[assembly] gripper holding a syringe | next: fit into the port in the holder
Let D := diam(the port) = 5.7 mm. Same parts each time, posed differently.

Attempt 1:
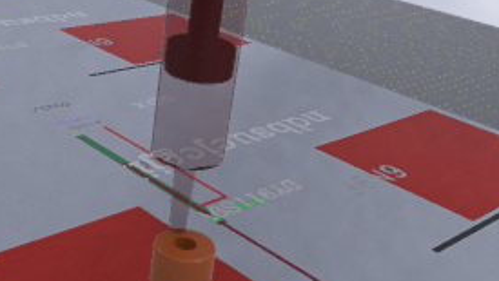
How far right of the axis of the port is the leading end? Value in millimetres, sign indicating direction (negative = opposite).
-2.3
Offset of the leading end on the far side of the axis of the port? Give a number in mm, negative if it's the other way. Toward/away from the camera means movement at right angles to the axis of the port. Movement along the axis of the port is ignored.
4.5
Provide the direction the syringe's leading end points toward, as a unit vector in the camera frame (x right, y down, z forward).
[-0.09, 0.91, 0.40]
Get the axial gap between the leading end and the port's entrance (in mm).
1.0

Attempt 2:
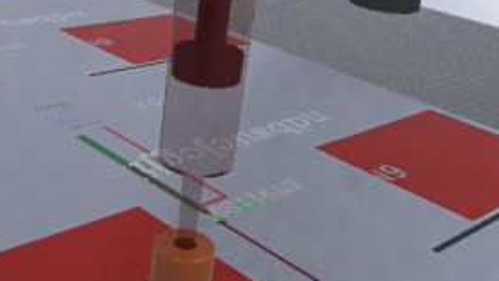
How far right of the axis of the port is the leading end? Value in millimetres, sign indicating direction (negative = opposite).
0.1
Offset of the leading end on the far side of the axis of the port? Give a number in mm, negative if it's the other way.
0.0
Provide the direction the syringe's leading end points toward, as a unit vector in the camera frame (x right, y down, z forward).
[-0.08, 0.93, 0.36]
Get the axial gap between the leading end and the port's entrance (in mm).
0.7

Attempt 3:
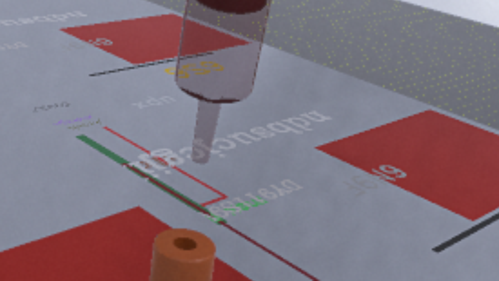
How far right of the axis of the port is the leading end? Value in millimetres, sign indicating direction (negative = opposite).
0.9
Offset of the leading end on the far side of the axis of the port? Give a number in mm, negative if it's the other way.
3.5
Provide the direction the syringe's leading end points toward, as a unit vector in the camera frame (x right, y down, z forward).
[-0.10, 0.83, 0.55]
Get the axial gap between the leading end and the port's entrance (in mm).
20.7

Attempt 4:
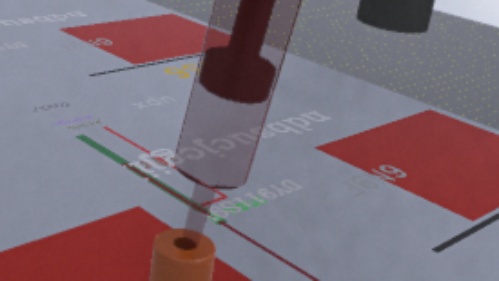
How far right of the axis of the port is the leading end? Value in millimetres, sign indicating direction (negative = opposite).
1.0
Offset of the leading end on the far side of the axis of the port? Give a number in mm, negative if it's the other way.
-1.1
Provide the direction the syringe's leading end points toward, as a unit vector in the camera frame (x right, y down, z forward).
[-0.20, 0.88, 0.42]
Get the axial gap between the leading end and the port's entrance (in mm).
0.7

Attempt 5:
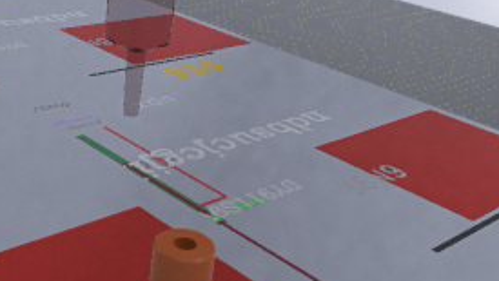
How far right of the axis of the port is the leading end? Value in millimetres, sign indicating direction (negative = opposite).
-16.9
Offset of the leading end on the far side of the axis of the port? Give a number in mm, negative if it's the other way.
30.5
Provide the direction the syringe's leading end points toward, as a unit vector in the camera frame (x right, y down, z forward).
[-0.09, 0.93, 0.36]
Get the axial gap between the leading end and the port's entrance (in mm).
18.9

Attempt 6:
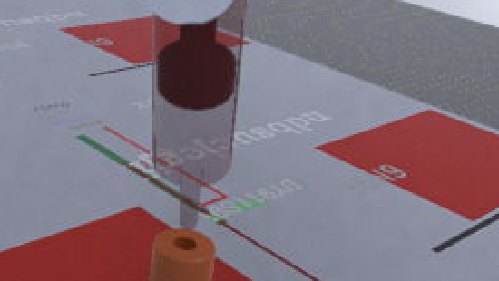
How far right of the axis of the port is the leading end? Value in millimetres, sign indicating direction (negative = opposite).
0.2
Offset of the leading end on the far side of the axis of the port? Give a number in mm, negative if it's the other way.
-1.4
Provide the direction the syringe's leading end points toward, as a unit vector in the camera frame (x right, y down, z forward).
[0.01, 0.76, 0.65]
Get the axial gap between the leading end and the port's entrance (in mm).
6.3

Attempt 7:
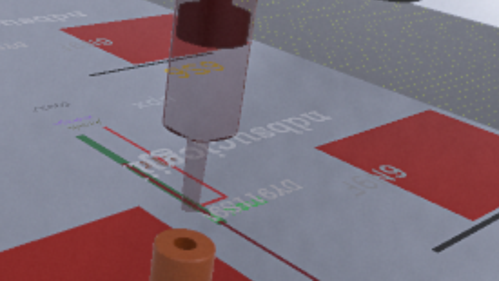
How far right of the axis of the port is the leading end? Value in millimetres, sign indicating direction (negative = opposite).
0.0
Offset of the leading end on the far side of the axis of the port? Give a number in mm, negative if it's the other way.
0.0
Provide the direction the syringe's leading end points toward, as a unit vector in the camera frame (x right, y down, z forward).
[-0.09, 0.93, 0.36]
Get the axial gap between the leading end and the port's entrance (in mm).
9.5

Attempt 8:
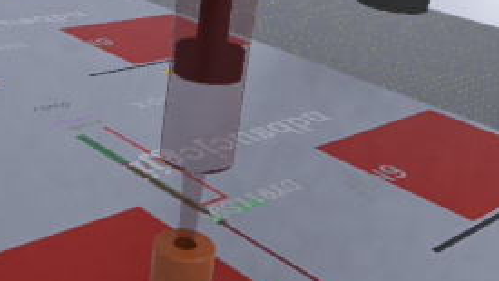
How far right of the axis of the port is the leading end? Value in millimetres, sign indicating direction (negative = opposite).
0.1
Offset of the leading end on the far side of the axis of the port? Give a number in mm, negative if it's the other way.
2.0
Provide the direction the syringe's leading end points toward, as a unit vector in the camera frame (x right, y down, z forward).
[-0.09, 0.93, 0.36]
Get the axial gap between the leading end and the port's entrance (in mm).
0.8
